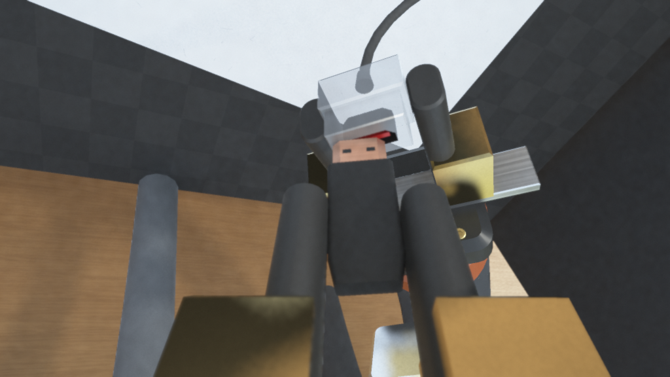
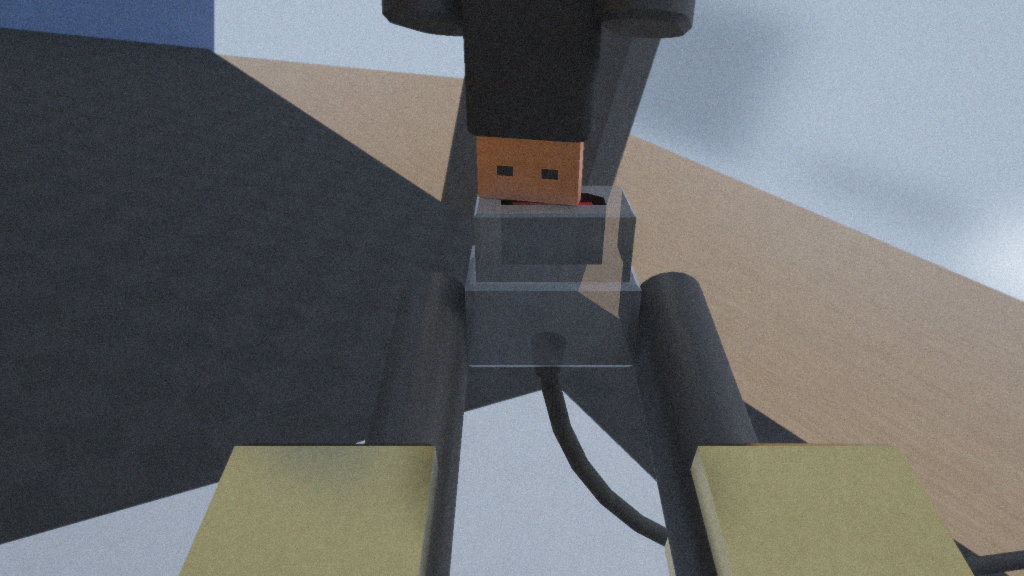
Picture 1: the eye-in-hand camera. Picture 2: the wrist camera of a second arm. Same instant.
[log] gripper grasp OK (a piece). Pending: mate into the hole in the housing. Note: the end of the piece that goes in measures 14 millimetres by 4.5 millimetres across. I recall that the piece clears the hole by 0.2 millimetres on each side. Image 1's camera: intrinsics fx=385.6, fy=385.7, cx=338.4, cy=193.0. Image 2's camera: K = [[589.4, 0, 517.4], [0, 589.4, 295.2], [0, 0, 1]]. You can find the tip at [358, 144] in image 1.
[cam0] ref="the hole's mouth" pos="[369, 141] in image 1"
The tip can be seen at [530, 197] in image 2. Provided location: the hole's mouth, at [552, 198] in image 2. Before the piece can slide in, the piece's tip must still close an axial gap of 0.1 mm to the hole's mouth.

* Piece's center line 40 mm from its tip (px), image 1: [368, 282]
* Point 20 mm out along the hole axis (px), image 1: [375, 201]
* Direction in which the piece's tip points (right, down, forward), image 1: [-0.02, -0.79, 0.62]
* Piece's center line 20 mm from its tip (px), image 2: [532, 43]
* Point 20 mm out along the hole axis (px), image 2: [557, 45]
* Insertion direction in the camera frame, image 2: [0.00, 0.87, 0.49]
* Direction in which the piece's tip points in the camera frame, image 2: [0.00, 0.87, 0.49]
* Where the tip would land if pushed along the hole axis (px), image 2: [530, 198]
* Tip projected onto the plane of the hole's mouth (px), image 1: [358, 144]

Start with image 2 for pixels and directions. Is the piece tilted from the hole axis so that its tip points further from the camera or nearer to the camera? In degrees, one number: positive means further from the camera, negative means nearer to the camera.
0

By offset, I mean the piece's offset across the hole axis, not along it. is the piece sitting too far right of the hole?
no

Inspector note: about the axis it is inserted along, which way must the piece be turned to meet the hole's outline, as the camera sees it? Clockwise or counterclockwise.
counterclockwise

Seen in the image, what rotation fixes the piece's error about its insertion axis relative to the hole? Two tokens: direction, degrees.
anticlockwise 15
